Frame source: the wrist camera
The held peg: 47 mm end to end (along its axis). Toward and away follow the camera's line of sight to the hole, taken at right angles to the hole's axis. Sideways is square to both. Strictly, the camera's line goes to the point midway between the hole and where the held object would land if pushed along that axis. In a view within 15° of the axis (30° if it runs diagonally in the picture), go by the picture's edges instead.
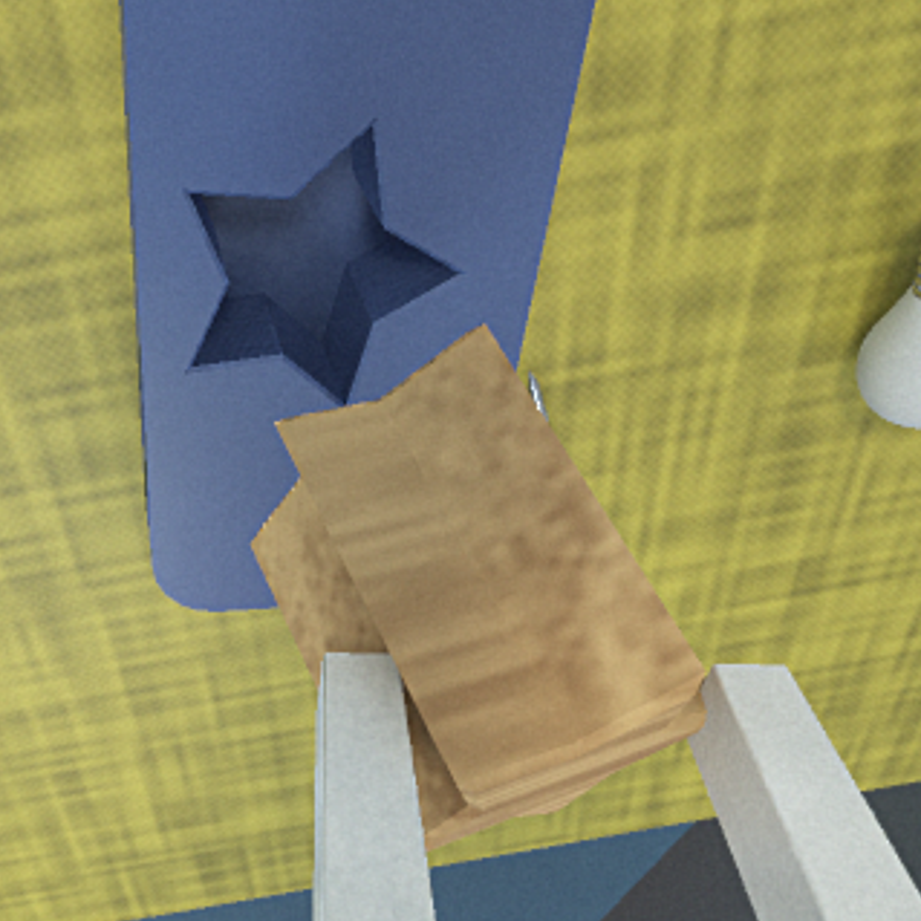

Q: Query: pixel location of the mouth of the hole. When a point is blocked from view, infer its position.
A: (312, 281)

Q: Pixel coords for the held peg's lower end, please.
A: (384, 445)

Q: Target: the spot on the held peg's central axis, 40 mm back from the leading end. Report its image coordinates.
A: (539, 726)

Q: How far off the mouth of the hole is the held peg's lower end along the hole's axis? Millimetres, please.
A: 38.4 mm

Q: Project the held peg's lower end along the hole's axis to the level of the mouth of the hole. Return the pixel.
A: (329, 308)

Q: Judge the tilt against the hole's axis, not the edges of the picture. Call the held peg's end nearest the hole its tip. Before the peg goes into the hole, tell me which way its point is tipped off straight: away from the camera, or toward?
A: Toward

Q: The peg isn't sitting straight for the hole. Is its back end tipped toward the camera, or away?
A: Away

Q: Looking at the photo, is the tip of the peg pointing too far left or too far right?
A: It's pointing too far left.

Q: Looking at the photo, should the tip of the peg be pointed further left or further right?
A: It should be pointed further right.

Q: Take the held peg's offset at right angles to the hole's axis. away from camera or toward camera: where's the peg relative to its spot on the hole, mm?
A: away from camera, 5.1 mm

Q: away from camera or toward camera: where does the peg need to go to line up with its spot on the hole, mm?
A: toward camera, 5.1 mm

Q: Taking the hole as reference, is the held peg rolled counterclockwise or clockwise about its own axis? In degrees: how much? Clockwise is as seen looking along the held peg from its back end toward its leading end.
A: Counterclockwise, 1 degree

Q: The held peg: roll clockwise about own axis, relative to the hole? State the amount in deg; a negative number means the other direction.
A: -1
